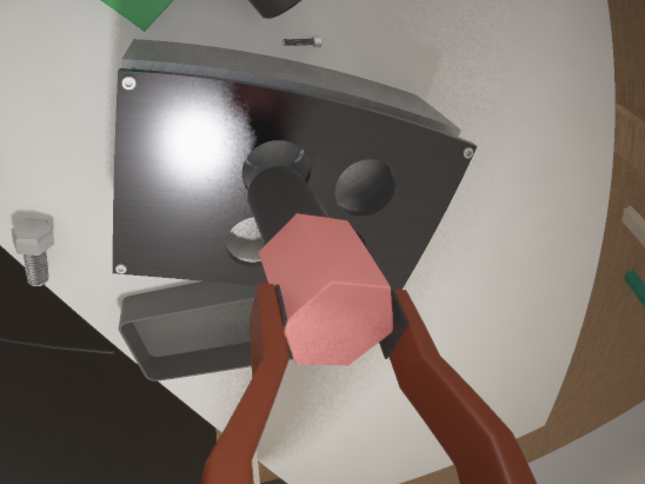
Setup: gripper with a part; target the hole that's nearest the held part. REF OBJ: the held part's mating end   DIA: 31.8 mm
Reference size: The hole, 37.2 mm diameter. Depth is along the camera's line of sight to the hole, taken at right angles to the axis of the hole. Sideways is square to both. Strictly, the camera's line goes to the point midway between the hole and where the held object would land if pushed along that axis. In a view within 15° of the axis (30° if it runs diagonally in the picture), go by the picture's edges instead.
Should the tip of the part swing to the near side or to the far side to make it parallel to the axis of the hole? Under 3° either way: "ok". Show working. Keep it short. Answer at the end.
If it were straight, the part would be seen about 32° from end-on
It's seen about 30° from end-on
Its tail end leans 32 - 30 = 2° to the near side, so its tip points to the far side
Answer: ok
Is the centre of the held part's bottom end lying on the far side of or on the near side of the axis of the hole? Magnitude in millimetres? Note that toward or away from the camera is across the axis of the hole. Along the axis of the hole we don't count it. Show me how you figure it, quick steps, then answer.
Tip at (276, 192), hole at (276, 172)
Gap along the axis ≈ 7.8 mm
Pushed straight in, it lands at (274, 185)
Its miss has a component of 10.9 px to the far side
Scale that way ≈ 1.63 px/mm
Offset = 10.9 / 1.63 = 6.7 mm
Answer: 6.7 mm to the far side
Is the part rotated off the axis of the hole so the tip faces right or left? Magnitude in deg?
4° left
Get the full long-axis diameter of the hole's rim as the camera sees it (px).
70
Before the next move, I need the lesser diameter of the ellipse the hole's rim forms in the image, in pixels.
61
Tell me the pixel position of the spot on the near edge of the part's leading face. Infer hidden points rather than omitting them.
(268, 170)
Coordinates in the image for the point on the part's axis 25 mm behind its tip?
(289, 216)
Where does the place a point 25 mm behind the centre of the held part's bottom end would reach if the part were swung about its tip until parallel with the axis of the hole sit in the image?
(286, 219)
